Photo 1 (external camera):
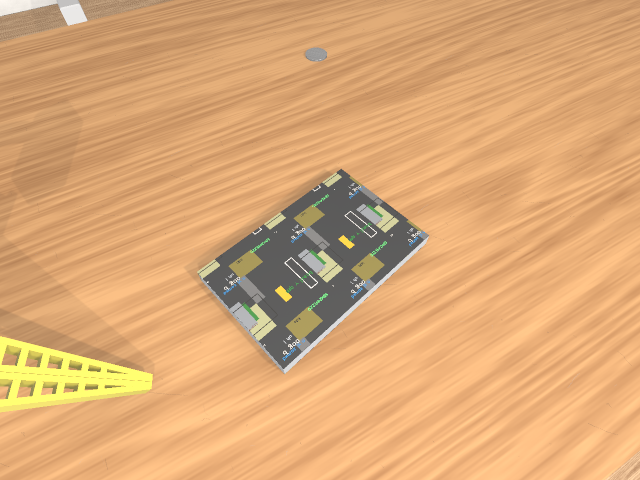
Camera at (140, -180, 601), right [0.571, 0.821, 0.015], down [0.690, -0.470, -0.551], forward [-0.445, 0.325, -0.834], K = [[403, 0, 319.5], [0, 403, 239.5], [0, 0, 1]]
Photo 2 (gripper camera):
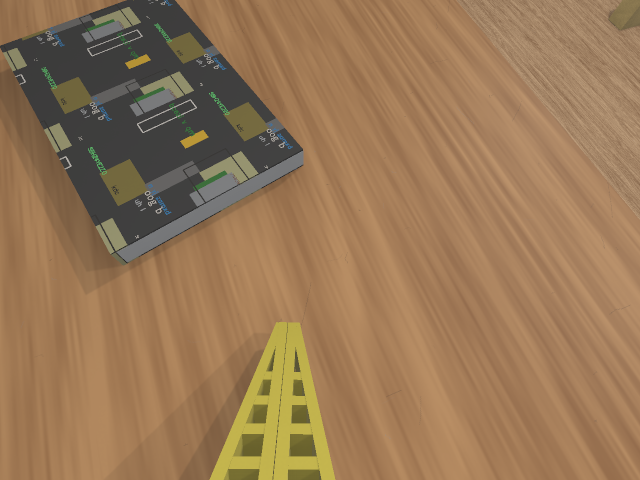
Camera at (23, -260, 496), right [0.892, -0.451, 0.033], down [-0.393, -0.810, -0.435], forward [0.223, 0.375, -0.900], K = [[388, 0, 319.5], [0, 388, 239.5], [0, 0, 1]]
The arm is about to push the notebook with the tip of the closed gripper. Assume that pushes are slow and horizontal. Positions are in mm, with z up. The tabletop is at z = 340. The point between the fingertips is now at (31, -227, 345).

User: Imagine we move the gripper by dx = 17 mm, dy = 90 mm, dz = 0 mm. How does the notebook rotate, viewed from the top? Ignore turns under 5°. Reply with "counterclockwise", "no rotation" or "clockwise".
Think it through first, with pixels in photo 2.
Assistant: The push goes from (288, 332) to (241, 149).
In photo 2, it goes mostly up.
The center of mass is at (146, 103).
The push's line passes right of the center of mass.
Pushing up, right of the center of mass, turns it counterclockwise.
Answer: counterclockwise
